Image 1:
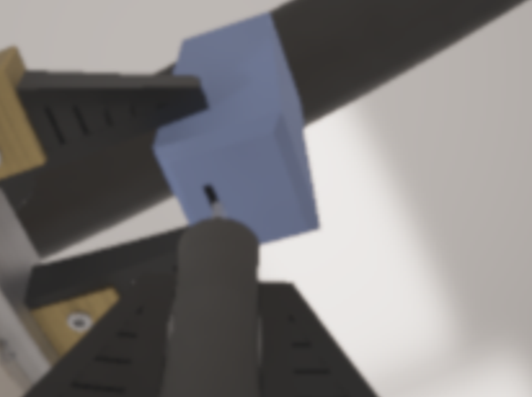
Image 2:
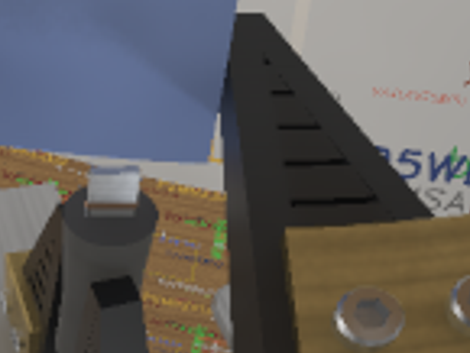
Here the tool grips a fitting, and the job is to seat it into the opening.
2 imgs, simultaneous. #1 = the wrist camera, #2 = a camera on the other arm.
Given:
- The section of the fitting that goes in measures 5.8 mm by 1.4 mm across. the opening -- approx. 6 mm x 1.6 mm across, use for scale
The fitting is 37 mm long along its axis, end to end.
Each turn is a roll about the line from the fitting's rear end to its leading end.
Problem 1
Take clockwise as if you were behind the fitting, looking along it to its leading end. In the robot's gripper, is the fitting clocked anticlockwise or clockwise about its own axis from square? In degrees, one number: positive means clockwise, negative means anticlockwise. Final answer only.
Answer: -14
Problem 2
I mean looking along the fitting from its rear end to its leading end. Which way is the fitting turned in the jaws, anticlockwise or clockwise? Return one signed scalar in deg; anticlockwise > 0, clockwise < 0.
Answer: 14
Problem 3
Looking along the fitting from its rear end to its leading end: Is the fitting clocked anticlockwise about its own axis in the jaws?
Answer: yes
